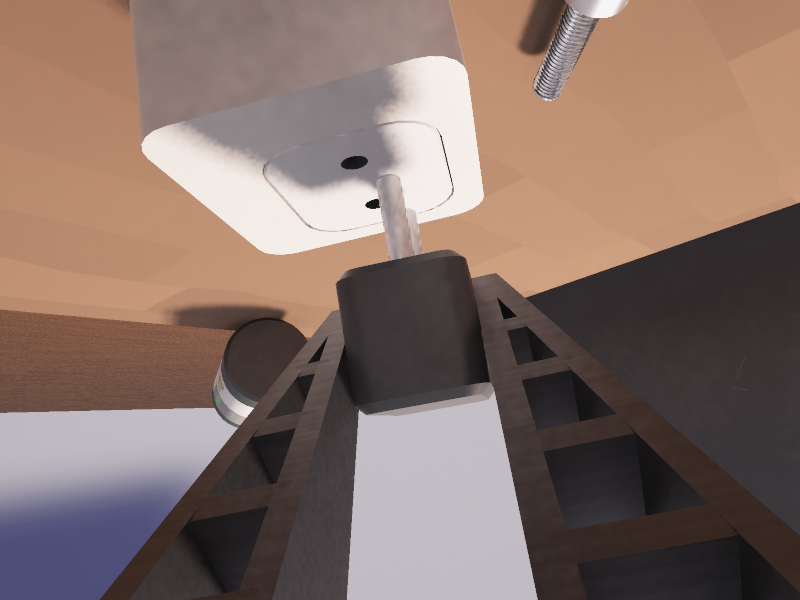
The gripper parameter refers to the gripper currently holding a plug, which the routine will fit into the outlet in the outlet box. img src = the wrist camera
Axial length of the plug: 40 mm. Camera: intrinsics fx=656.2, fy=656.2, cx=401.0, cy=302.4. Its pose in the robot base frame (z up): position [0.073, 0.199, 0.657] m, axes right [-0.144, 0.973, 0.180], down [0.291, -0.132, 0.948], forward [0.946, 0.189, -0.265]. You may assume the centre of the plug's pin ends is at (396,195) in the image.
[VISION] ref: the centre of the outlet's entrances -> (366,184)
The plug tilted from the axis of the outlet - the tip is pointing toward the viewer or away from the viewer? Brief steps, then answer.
If it were straight, the plug would be seen about 65° from end-on
It's seen about 69° from end-on
Its rear end leans 69 - 65 = 4° away from the viewer, so its tip points toward the viewer
Final answer: toward
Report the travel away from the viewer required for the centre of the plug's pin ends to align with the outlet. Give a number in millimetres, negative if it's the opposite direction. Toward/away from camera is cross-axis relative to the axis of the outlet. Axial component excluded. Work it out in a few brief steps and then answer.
Tip at (396,195), outlet at (366,184)
Gap along the axis ≈ 3.5 mm
Pushed straight in, it lands at (393,178)
Its miss has a component of 0.8 px toward the viewer
Scale that way ≈ 2.34 px/mm
Offset = 0.8 / 2.34 = 0.3 mm
Final answer: 0.3
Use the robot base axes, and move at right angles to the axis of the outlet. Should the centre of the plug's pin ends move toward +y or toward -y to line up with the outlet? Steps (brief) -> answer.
Move to the right ≈ -5.2 mm, along [-0.20, 0.98, 0.00]
Move away from the viewer ≈ 0.3 mm, along [0.98, 0.20, 0.00]
y: -5.2 × 0.98 + 0.3 × 0.2 = -5.0 mm
Final answer: -y
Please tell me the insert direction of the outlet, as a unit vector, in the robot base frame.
[0.00, 0.00, -1.00]
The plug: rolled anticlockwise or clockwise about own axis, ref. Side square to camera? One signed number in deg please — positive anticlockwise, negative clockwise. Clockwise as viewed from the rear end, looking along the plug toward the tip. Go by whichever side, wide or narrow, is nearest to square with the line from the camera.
6
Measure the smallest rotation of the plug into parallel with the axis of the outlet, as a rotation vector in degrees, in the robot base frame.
[0, -4, 0]
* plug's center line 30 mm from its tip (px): (424,351)
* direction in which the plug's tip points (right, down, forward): [-0.17, -0.97, 0.20]
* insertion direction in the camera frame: [-0.18, -0.95, 0.26]
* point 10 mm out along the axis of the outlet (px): (375,233)
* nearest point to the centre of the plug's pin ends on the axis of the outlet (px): (369,201)
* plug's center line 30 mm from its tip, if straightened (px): (426,349)
